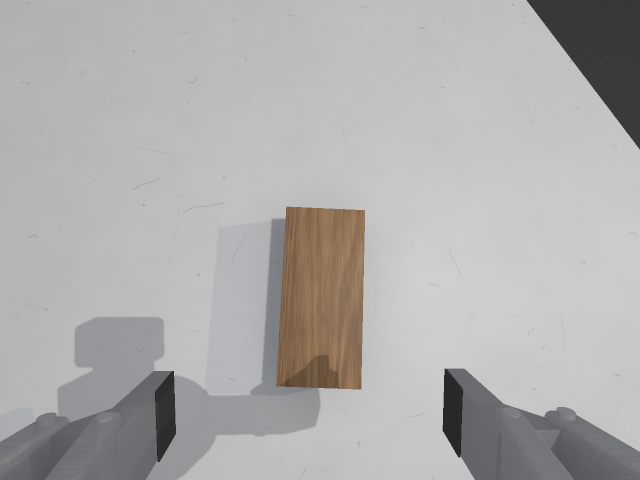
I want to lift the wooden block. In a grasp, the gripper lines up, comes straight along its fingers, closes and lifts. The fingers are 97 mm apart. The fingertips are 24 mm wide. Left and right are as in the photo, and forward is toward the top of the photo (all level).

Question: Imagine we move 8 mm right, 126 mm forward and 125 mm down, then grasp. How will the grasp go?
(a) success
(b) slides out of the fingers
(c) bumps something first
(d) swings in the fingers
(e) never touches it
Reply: e

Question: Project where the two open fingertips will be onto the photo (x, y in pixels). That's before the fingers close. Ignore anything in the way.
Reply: [255, 178] and [389, 178]

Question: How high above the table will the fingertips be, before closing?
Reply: 33 mm
